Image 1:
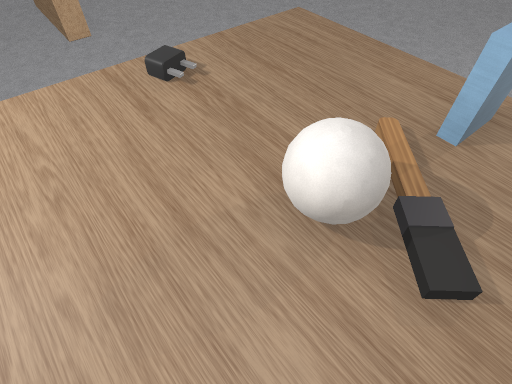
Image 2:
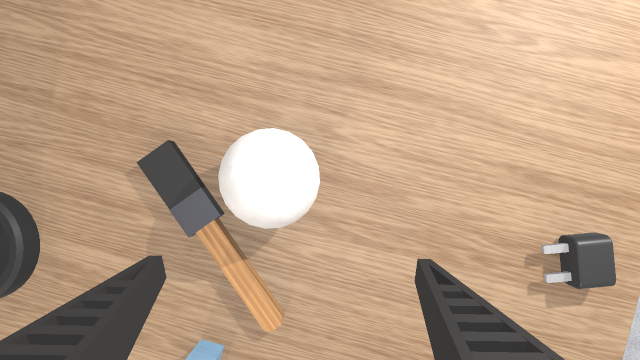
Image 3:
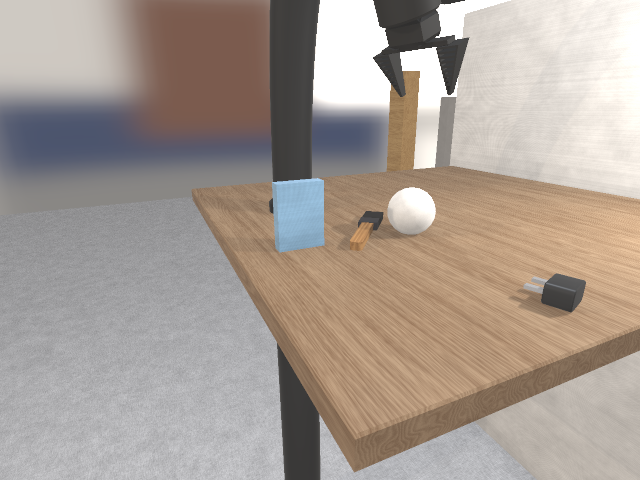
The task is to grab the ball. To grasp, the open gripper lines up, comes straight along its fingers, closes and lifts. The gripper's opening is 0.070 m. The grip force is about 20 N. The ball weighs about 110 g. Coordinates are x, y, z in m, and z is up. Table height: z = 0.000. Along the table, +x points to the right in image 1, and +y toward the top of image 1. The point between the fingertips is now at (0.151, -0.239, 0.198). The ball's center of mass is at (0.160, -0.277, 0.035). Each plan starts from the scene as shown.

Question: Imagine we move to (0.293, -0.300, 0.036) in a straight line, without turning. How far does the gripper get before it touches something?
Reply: All the way

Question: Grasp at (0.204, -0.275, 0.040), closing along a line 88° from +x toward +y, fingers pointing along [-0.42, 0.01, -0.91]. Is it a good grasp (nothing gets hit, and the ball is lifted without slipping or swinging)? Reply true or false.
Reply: false

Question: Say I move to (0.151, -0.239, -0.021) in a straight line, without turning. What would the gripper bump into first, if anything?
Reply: The ball

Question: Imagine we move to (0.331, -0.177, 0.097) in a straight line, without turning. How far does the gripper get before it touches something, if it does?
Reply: All the way
